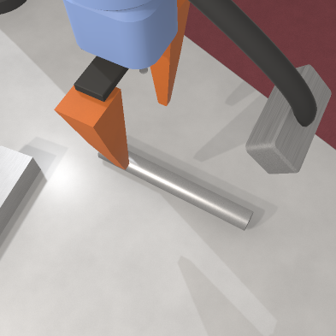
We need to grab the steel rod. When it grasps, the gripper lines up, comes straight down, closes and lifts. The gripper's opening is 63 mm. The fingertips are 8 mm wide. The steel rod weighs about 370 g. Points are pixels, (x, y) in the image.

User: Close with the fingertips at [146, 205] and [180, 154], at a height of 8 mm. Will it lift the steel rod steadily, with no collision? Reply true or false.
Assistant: true
